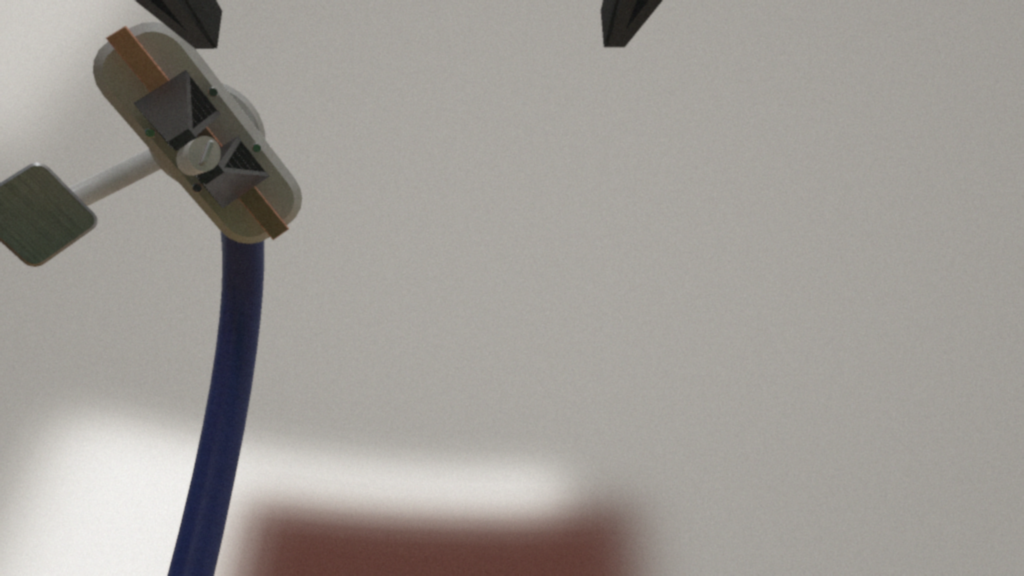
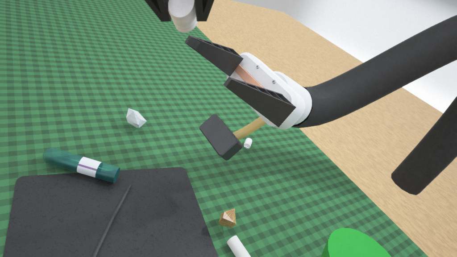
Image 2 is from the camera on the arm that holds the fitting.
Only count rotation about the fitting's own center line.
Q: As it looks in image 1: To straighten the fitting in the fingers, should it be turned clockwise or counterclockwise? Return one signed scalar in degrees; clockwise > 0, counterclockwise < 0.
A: 31.3

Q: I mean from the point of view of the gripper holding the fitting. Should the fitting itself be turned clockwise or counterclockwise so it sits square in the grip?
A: counterclockwise
